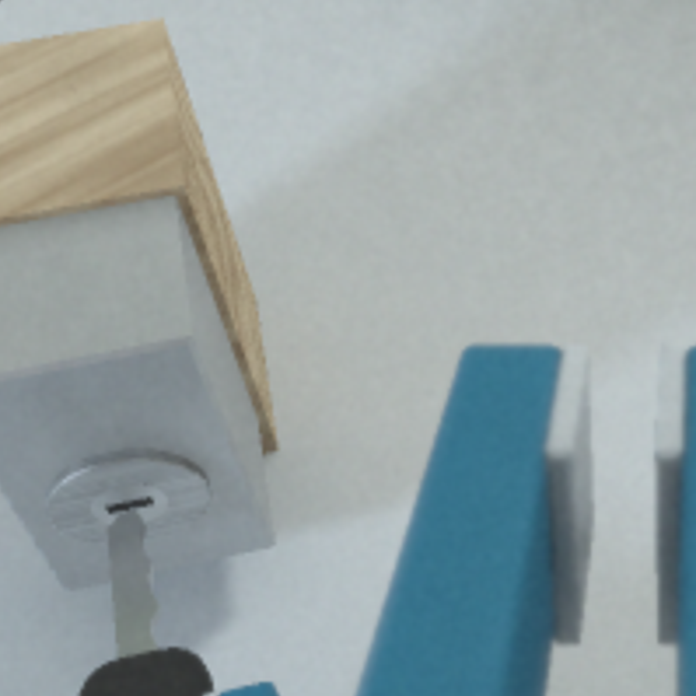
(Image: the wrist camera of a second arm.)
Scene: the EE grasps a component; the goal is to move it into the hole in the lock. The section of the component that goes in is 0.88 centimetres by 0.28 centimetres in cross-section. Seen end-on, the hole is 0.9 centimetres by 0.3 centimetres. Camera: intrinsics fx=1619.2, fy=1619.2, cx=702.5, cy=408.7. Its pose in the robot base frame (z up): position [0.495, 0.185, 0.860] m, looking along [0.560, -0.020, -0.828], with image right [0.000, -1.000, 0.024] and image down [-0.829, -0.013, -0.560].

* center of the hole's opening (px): (129, 505)
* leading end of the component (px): (130, 514)
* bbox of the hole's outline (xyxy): [104, 496, 154, 513]
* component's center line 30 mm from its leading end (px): (142, 646)
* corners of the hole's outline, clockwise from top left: (104, 506), (150, 496), (154, 504), (109, 513)
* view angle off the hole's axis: 57 degrees
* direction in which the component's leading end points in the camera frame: [-0.26, -0.80, 0.53]
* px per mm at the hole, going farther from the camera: 2.7
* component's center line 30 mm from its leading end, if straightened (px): (141, 646)
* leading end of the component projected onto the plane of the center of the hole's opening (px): (129, 505)
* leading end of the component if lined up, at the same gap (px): (130, 514)
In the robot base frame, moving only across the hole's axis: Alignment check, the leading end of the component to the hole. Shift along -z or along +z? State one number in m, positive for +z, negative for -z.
0.0000
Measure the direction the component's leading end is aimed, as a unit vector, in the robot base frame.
[0.96, 0.26, 0.00]
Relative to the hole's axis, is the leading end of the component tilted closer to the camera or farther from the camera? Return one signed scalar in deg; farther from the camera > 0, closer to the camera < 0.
0
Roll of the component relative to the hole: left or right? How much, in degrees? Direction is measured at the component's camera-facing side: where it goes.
Hard to tell from this view: probably between 21 degrees left and 13 degrees right. I'd look again from closer, or from another side.
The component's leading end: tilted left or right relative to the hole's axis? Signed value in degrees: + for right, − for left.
0
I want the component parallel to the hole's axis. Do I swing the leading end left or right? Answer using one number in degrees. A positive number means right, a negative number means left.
0
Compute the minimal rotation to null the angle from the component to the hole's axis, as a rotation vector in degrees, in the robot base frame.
[0, 0, 0]
